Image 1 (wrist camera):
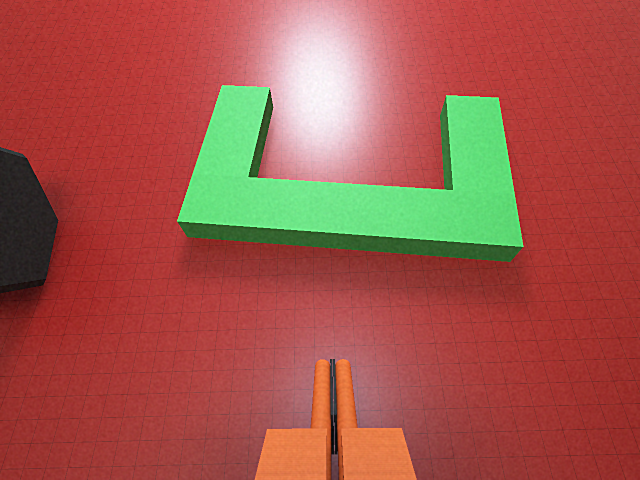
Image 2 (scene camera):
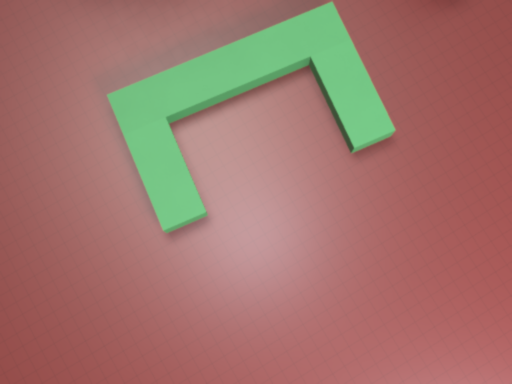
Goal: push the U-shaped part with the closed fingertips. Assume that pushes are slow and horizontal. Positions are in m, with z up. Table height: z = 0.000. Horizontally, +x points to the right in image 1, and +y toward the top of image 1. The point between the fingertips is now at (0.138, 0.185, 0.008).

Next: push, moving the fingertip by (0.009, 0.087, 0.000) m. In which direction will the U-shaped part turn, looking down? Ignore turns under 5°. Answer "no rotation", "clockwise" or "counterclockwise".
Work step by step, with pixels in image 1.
The push goes from (332, 374) to (348, 196).
In image 1, it goes mostly up.
The center of mass is at (349, 181).
The push's line passes through the center of mass.
Pushing up, through the center of mass, slides it with almost no turn.
Answer: no rotation

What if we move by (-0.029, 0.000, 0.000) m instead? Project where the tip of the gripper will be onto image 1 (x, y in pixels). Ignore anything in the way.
(260, 375)
